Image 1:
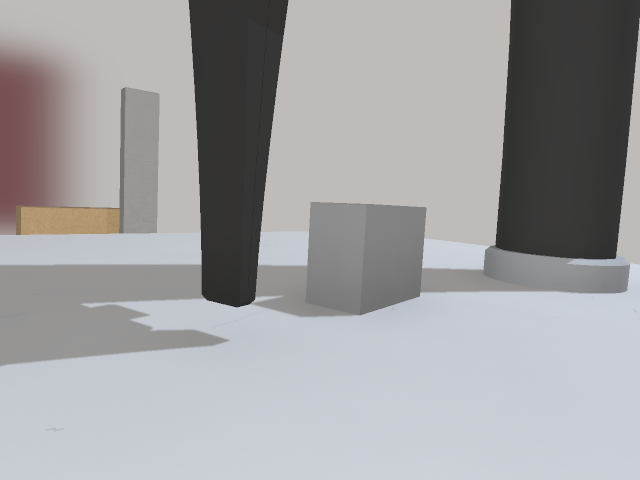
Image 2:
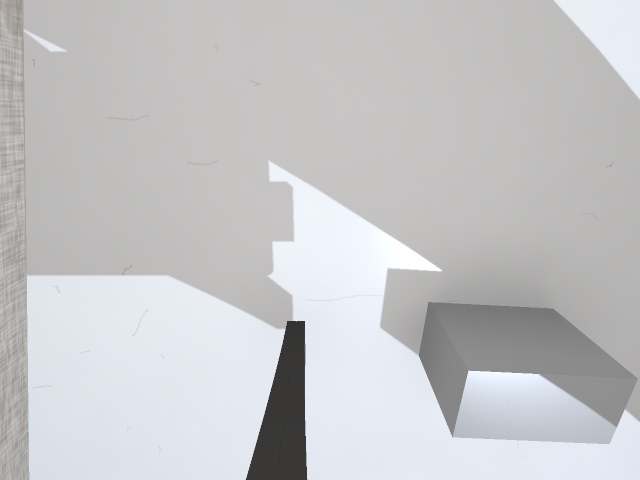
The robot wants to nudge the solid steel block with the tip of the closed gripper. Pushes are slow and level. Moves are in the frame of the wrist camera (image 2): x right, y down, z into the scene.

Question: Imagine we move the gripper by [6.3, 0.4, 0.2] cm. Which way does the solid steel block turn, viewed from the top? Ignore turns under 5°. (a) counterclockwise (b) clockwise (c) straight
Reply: c

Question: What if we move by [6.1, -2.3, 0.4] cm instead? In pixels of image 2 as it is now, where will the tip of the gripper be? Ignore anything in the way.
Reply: [432, 283]

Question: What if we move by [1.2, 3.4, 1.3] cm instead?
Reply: [322, 398]

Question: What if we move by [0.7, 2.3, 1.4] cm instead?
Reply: [313, 376]

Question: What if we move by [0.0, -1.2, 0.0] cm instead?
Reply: [296, 309]

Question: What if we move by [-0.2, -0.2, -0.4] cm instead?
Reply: [291, 333]
